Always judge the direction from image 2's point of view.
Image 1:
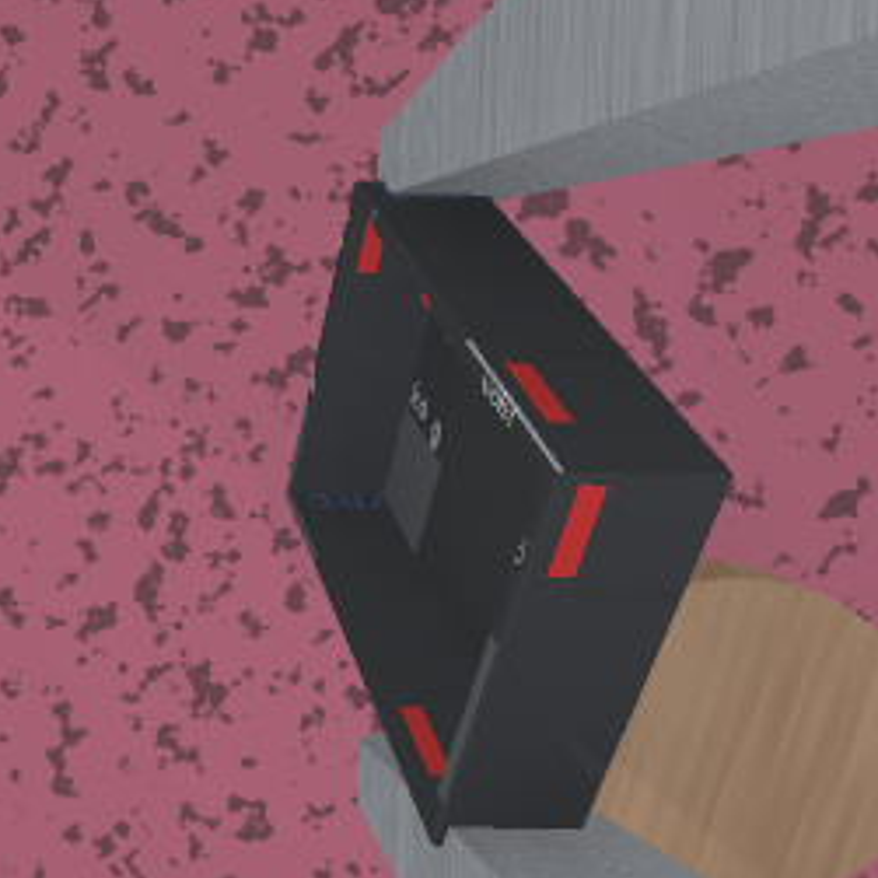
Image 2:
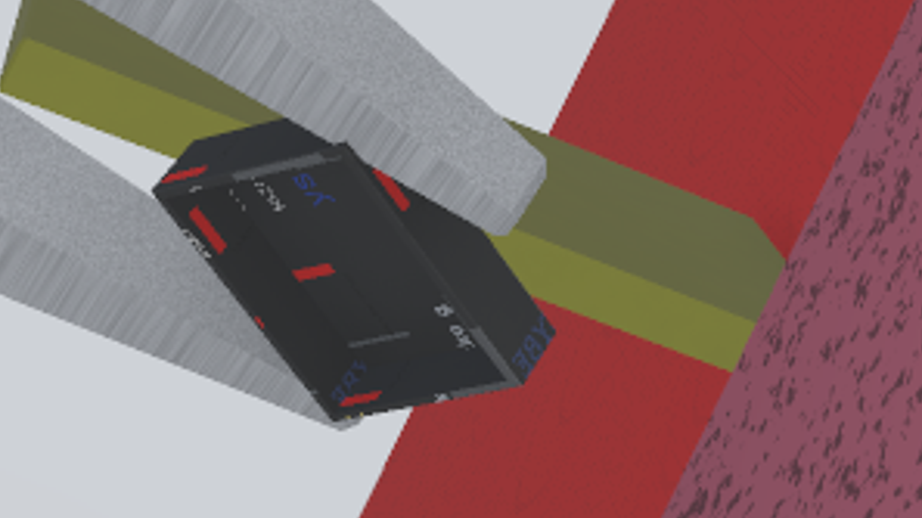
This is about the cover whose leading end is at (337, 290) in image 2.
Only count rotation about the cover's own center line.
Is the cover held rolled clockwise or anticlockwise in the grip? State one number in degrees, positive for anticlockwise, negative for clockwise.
-30
